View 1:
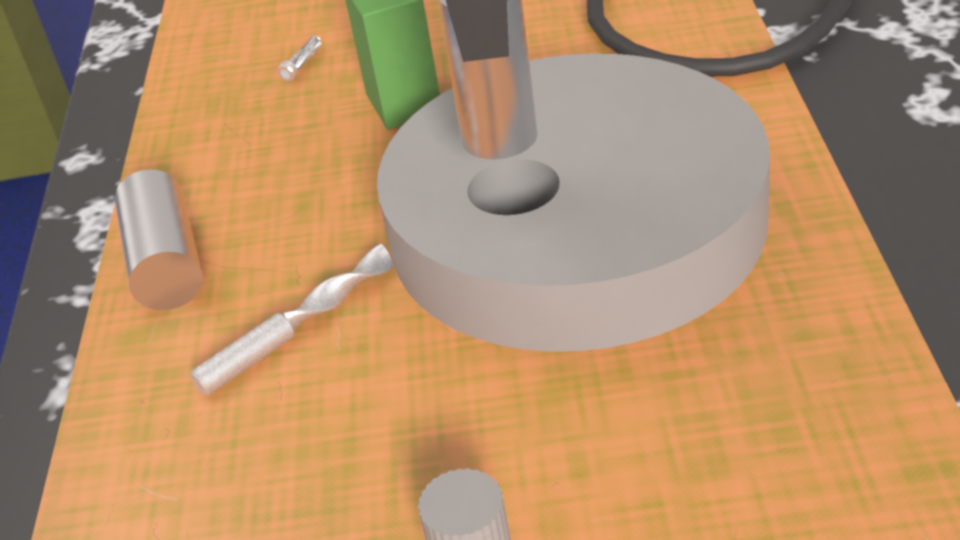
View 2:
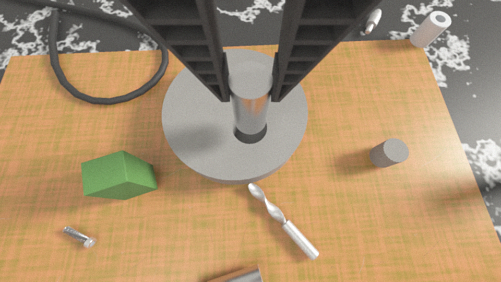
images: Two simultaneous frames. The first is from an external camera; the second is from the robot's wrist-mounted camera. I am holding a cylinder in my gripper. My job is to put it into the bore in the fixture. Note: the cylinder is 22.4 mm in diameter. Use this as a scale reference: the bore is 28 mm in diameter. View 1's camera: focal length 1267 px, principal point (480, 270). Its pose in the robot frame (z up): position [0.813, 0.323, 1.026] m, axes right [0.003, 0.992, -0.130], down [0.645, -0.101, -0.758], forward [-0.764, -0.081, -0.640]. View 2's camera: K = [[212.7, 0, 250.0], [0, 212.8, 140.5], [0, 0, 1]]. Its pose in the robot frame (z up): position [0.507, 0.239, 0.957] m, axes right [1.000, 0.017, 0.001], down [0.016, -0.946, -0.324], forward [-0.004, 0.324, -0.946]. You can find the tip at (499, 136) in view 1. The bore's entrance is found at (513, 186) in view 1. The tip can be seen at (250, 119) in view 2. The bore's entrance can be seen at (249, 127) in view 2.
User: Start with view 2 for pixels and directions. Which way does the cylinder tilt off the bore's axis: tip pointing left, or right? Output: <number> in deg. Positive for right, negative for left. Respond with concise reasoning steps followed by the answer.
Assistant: Tip at (250, 119)
30 mm back along its center line: (250, 97)
If it were straight, that would be at (250, 98)
The difference has a component of 0.1 px left
At about 1.73 px/mm, that's 0.1 / 1.73 = 0.1 mm
Its tail end leans asin(0.1 / 30) = 0° that way
Final answer: 0
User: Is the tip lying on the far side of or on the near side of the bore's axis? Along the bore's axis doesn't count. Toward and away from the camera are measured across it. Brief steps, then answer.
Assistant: View 2: tip at (250, 119), bore at (249, 127)
View 1: tip at (499, 136), bore at (513, 186)
Let g be the gap along the axis, d the offset away from view 2's camera, and s the offset to the right in view 2
s ≈ 0.6 mm
In view 2 it looks 5.4 mm out along the axis: 0.38 g + 0.92 d = 5.4
In view 1 it looks 14.9 mm out along the axis: 0.81 g - 0.02 d - 0.59 s = 14.9
Solving: g = 18.8 mm, d = -1.9 mm
Final answer: Near side
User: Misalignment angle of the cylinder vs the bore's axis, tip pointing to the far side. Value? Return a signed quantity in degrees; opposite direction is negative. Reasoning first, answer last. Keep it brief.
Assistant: Tip at (250, 119)
30 mm back along its center line: (250, 97)
If it were straight, that would be at (250, 98)
The difference has a component of 0.3 px to the far side
At about 1.52 px/mm, that's 0.3 / 1.52 = 0.2 mm
Its tail end leans asin(0.2 / 30) = 0° that way
Final answer: 0
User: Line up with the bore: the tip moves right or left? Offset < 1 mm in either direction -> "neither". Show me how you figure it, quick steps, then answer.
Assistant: Tip at (250, 119), bore at (249, 127)
Gap along the axis ≈ 18.8 mm
Pushed straight in, it lands at (250, 129)
Its miss has a component of 0.8 px right
Scale that way ≈ 1.26 px/mm
Offset = 0.8 / 1.26 = 0.6 mm
Final answer: neither
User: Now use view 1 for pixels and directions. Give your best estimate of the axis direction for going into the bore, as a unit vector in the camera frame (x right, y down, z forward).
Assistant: [0.13, 0.76, 0.64]
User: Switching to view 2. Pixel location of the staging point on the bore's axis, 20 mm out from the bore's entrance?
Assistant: (249, 116)
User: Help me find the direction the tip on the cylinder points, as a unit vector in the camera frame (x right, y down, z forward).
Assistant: [0.00, 0.33, 0.94]
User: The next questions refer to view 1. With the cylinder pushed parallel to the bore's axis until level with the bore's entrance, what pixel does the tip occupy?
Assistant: (506, 188)
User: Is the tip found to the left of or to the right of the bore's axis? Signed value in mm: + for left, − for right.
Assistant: +2.0
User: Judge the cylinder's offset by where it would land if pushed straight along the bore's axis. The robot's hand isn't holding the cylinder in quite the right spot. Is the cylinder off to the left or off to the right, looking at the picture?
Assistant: It's off to the left.
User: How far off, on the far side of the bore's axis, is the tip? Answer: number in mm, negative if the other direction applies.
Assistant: -0.5
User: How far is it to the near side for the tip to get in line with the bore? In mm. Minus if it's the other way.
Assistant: -0.5
